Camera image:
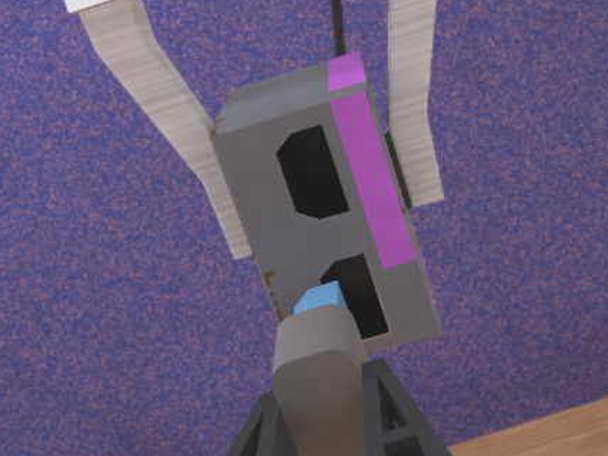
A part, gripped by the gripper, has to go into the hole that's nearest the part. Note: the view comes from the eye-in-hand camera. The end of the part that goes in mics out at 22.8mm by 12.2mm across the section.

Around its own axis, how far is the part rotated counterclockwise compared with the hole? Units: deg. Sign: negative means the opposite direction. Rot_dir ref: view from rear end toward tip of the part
1
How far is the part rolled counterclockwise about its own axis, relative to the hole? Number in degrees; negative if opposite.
1
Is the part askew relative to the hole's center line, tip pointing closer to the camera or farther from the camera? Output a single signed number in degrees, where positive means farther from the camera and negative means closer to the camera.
0
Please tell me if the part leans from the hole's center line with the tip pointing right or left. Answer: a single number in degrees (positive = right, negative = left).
0
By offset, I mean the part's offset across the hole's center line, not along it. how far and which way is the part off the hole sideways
6.3 mm left
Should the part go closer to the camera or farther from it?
Closer
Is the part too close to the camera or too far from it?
Too far
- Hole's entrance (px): (352, 299)
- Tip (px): (328, 327)
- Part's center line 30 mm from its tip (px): (328, 398)
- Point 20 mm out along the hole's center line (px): (355, 339)
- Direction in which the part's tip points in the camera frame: [0.00, -0.26, 0.97]
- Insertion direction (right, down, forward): [0.00, -0.26, 0.97]
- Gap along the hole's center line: 11.0 mm
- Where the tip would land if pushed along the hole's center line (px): (328, 306)
